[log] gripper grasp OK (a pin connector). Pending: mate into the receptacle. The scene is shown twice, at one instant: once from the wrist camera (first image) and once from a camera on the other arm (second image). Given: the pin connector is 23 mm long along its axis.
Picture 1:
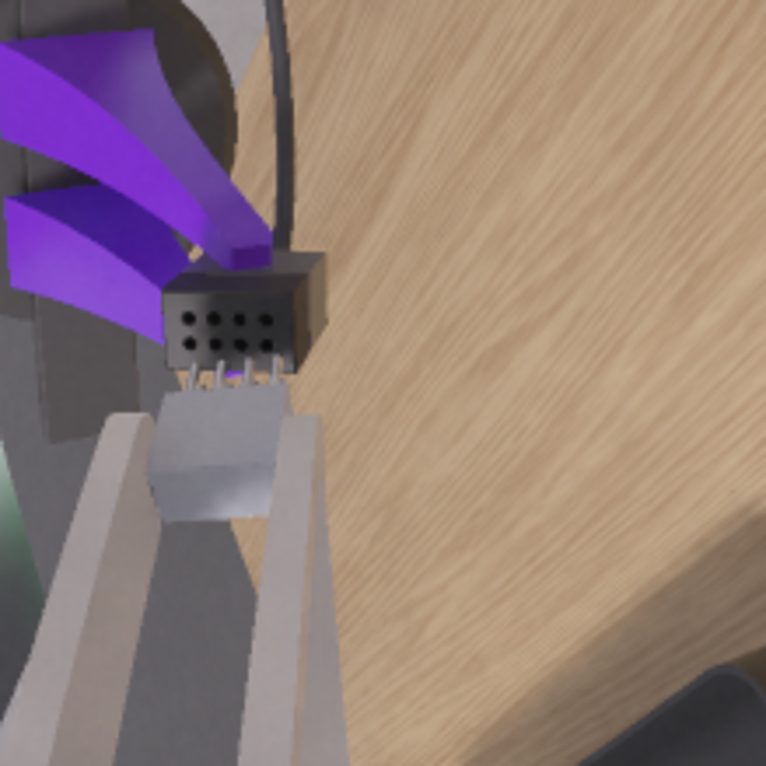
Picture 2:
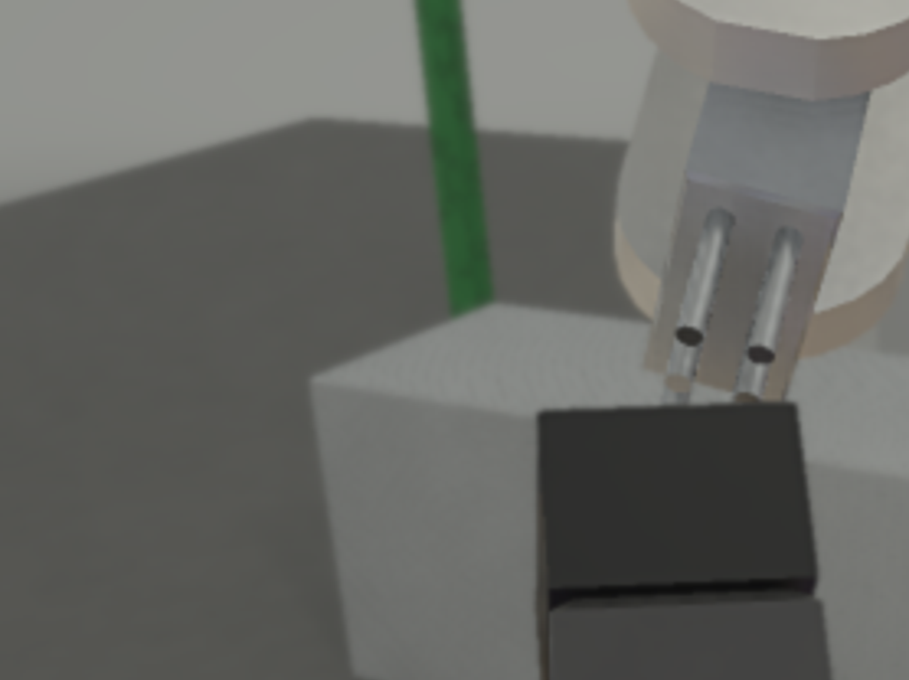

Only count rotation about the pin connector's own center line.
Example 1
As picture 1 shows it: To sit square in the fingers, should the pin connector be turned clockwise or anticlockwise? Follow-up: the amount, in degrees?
6° clockwise
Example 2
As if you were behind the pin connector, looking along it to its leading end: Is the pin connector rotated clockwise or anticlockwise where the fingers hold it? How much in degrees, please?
6° anticlockwise
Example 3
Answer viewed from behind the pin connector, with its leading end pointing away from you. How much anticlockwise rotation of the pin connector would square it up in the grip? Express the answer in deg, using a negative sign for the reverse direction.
-6
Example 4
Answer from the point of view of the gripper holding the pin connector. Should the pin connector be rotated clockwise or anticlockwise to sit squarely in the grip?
clockwise
